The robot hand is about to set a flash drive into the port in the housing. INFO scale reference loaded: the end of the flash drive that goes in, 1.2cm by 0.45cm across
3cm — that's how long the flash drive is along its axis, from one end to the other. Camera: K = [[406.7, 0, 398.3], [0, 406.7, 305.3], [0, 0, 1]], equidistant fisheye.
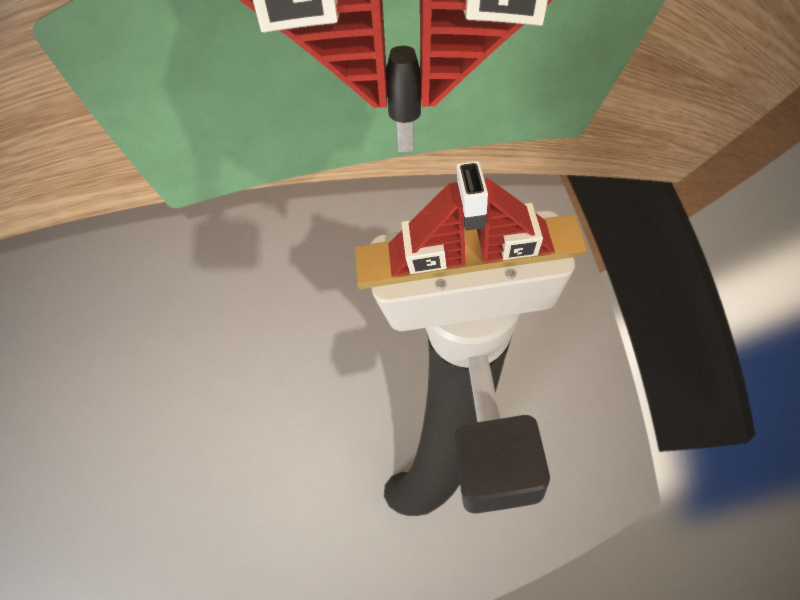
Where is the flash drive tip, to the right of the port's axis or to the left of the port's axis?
Left

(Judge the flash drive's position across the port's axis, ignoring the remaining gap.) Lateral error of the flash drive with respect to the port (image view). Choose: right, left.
Left

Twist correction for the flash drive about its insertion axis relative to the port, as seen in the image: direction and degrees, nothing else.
counterclockwise 4°

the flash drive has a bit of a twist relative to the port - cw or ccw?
cw

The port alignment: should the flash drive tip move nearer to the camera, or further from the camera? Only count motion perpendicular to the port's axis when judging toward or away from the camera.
Further

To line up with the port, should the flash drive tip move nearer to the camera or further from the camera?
Further

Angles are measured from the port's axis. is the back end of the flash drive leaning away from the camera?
yes

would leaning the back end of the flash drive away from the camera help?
no

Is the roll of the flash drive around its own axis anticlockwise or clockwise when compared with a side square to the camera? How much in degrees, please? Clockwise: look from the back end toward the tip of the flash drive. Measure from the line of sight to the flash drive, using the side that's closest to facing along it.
Anticlockwise, 1°

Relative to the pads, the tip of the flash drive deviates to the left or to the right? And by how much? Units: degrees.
0°

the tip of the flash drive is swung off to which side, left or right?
left

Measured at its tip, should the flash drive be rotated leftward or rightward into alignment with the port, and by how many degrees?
Rightward, 7°

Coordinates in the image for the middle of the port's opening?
(471, 178)

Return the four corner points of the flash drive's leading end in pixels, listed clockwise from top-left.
(397, 127), (411, 127), (413, 152), (398, 152)

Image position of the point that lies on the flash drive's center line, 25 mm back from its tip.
(403, 70)

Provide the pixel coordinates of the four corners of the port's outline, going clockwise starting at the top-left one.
(461, 166), (475, 164), (482, 190), (468, 192)

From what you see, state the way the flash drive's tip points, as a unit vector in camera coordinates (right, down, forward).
[0.03, 0.44, 0.90]

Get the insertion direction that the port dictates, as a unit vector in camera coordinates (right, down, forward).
[0.16, 0.35, 0.92]

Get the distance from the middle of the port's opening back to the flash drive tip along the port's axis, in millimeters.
27 mm

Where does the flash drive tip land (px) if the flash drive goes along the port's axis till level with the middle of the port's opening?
(416, 191)
